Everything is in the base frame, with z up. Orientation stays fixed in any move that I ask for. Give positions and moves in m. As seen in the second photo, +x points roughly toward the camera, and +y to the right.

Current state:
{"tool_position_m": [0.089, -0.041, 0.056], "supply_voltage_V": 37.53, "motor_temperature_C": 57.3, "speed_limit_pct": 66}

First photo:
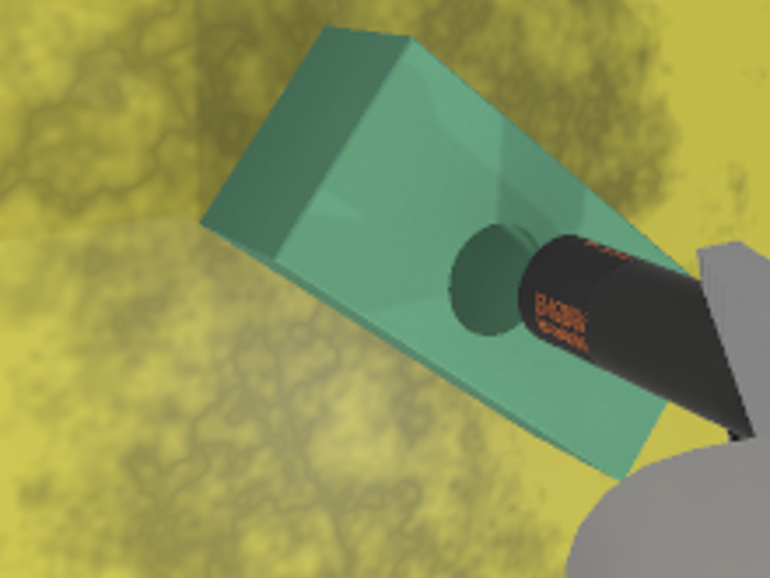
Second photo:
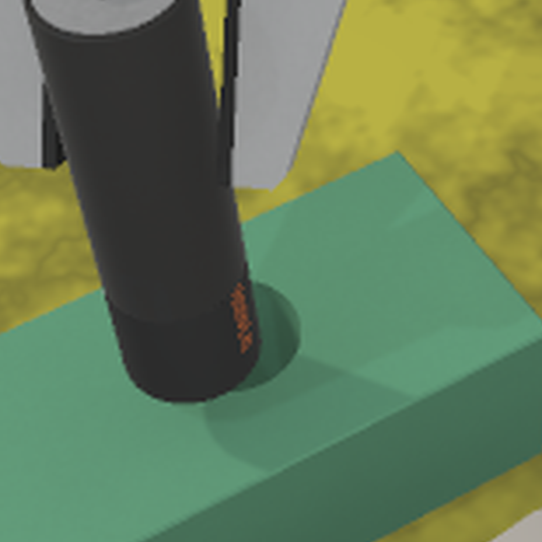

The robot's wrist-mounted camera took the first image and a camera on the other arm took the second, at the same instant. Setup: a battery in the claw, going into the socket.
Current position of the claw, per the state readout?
[0.089, -0.041, 0.056]
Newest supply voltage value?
37.53 V
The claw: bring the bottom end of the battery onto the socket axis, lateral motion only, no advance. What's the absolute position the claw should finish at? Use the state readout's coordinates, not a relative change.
[0.084, -0.037, 0.056]
